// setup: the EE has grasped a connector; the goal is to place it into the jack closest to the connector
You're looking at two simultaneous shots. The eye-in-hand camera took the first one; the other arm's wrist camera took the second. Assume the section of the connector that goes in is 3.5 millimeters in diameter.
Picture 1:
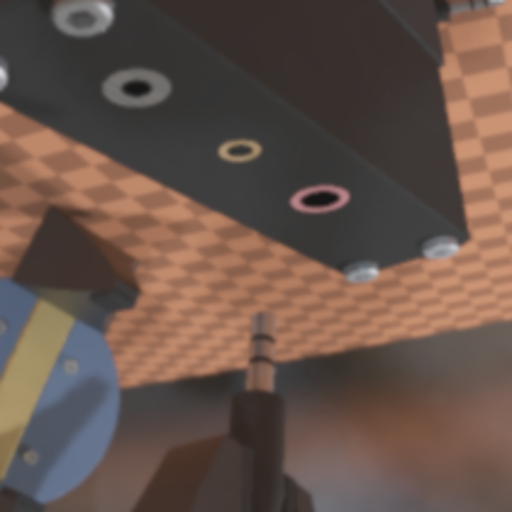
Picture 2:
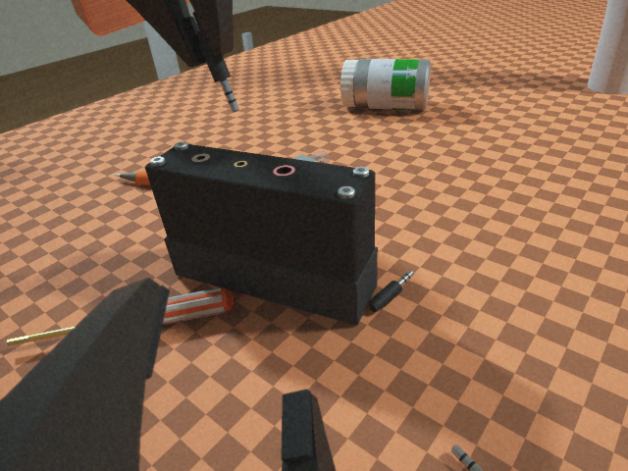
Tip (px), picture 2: [236, 111]
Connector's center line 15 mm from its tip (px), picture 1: [258, 410]
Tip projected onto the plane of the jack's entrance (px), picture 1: [251, 154]
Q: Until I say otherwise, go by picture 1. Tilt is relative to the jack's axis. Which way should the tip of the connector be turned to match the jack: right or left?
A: Left
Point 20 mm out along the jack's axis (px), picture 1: [248, 277]
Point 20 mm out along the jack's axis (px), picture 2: [233, 123]
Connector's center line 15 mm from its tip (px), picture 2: [221, 77]
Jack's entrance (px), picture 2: [240, 163]
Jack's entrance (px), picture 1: [239, 150]
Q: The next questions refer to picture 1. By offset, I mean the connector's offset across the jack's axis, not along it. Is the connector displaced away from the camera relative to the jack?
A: Yes
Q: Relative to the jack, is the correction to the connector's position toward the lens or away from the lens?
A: Toward the lens
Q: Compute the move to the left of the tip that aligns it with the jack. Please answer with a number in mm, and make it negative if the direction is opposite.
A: +1.7
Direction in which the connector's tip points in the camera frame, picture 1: [-0.03, -0.77, 0.64]
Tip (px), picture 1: [264, 315]
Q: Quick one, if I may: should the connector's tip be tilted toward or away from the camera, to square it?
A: Toward
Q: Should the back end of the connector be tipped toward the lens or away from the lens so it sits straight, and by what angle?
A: Away from the lens, 18°
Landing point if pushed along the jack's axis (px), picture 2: [245, 163]
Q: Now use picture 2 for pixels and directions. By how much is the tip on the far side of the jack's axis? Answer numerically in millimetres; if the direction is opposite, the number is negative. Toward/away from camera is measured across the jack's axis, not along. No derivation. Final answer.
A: -0.8
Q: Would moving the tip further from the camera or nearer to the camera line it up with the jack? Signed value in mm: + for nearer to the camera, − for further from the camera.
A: -0.8
